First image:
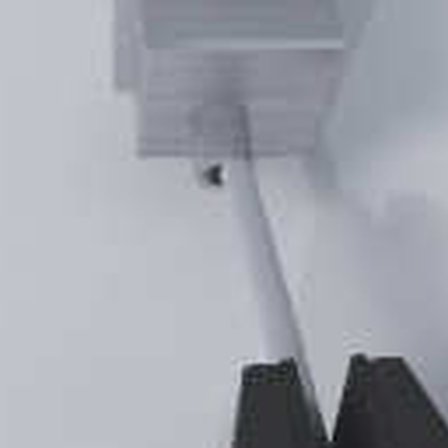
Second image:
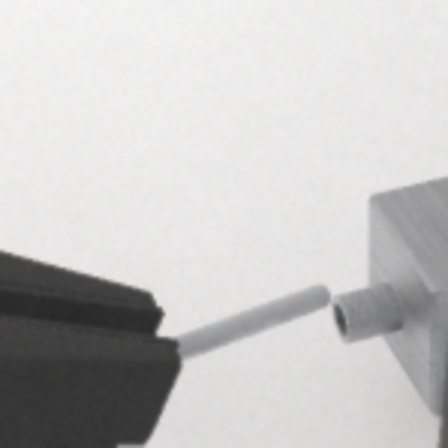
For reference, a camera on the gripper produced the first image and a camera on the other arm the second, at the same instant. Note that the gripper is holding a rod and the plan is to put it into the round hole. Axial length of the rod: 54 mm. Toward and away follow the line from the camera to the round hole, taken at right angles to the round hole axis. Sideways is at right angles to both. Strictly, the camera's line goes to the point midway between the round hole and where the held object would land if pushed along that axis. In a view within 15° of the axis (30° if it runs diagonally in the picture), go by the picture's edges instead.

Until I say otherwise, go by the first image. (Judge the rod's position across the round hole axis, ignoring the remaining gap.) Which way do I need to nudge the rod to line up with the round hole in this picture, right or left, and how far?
Left, 1 mm

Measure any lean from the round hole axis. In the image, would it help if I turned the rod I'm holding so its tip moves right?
Yes

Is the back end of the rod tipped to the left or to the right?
right

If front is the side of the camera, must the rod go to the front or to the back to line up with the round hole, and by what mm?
To the back, 6 mm.

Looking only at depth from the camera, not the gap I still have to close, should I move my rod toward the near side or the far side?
Toward the far side.
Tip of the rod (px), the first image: (233, 160)
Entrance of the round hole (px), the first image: (225, 174)
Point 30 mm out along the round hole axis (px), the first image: (246, 391)
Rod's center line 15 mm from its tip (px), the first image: (262, 265)
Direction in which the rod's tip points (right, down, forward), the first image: [-0.14, -0.76, 0.64]
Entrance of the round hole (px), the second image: (340, 319)
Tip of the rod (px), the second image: (329, 292)
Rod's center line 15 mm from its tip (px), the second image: (249, 322)
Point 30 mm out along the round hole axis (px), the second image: (170, 364)
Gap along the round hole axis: 2 mm
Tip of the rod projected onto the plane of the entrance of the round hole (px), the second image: (340, 289)
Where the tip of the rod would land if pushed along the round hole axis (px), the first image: (231, 146)
